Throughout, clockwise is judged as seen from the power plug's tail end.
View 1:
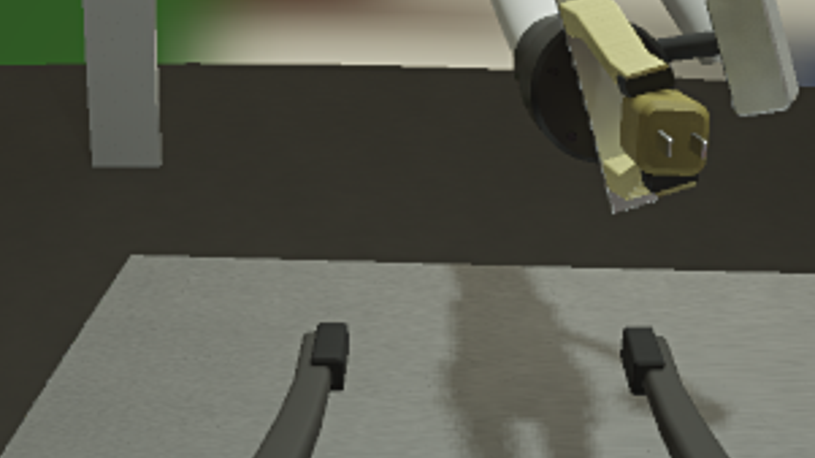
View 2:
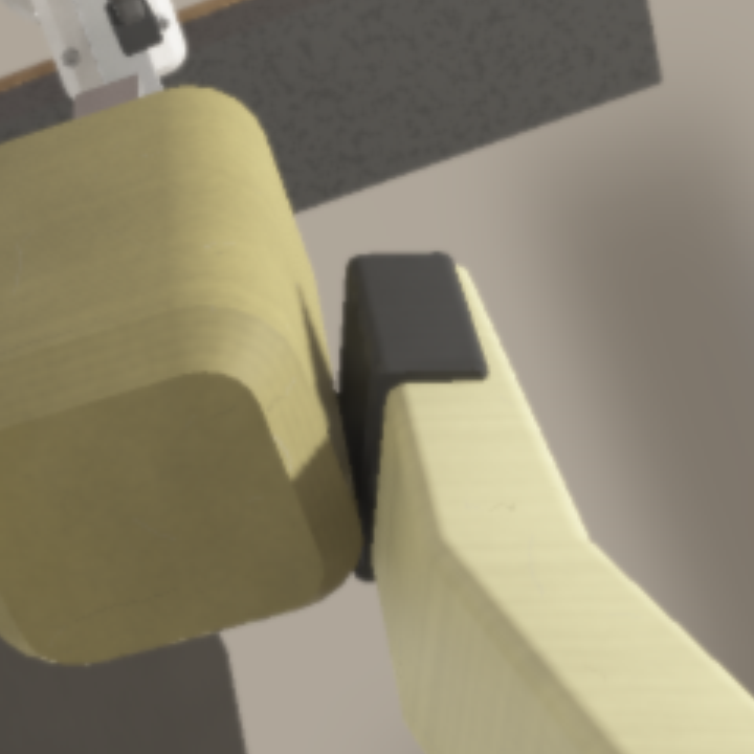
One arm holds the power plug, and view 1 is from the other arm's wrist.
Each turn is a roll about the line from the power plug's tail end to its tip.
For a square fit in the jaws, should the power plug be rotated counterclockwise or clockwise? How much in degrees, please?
Clockwise, 19°
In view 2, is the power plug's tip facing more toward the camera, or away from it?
Away
